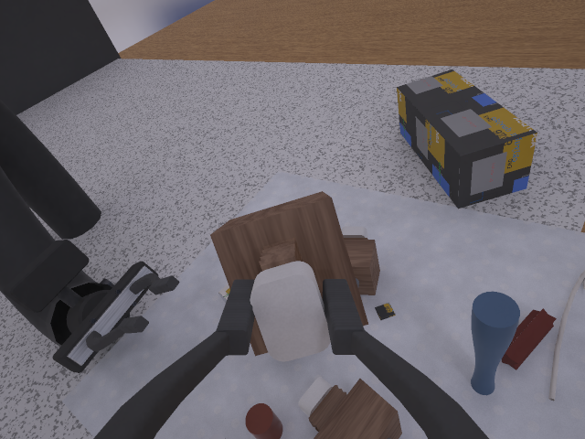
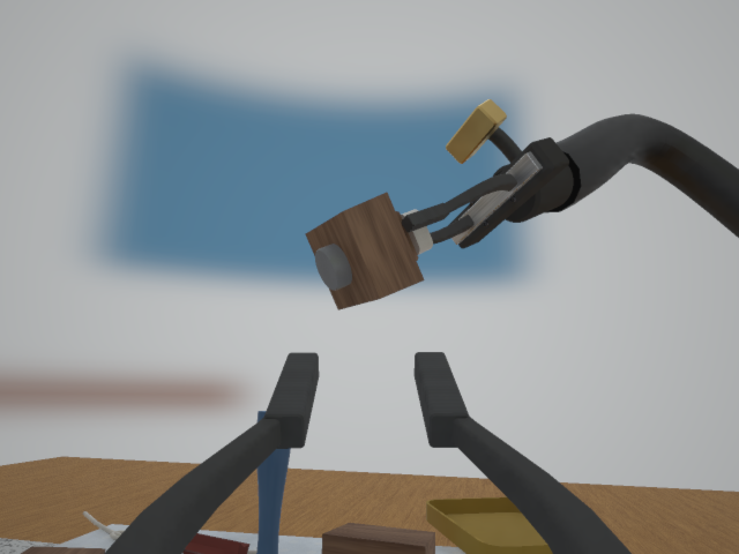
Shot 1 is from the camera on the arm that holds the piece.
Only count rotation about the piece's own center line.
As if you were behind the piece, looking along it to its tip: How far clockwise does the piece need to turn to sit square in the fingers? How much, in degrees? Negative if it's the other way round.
+17

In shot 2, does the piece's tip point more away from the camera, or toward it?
toward
